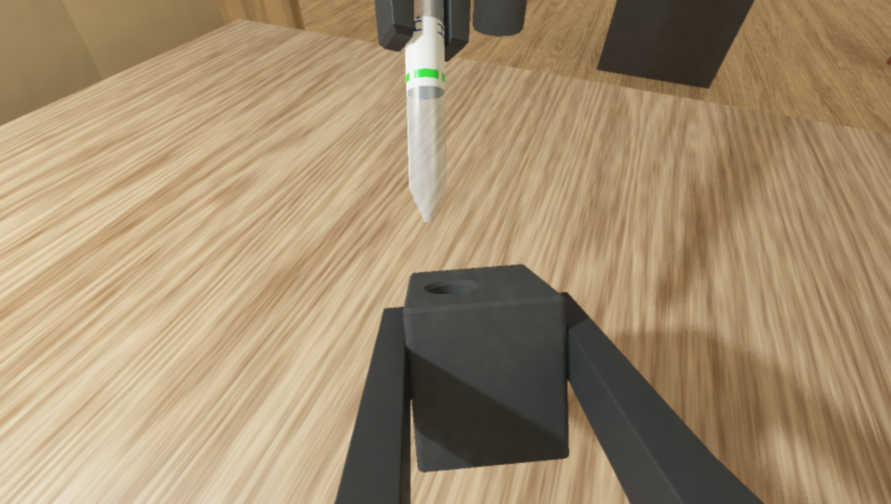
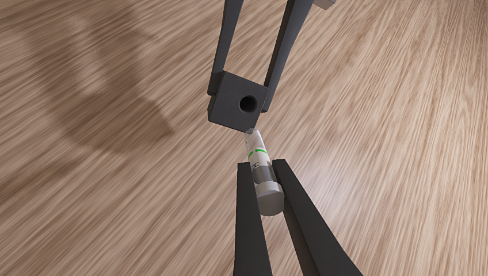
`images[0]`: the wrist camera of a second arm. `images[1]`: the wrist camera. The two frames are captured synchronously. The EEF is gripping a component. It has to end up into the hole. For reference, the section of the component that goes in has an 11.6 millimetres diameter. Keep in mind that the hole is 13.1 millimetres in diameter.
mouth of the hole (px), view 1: (451, 286)
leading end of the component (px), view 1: (429, 221)
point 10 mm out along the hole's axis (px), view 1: (449, 250)
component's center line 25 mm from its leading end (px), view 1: (427, 139)
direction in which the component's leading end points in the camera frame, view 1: [0.02, 1.00, 0.04]
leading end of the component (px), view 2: (250, 130)
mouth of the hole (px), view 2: (248, 104)
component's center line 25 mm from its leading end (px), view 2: (254, 145)
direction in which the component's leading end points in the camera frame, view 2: [-0.08, -0.42, 0.91]
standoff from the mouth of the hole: 0.0168 m
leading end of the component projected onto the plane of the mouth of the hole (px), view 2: (246, 124)
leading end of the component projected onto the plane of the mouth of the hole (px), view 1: (433, 275)
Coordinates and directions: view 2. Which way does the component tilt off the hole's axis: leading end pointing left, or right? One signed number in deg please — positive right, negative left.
5
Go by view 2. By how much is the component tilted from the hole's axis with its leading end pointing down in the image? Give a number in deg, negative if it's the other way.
-6
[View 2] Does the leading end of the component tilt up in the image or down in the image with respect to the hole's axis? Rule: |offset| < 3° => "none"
up
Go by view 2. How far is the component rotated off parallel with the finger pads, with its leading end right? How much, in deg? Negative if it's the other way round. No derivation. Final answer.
0
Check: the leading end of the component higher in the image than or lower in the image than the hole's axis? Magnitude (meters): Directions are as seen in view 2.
0.0162 m lower
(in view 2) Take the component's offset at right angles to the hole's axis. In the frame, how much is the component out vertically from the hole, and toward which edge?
16.2 mm, toward the bottom edge
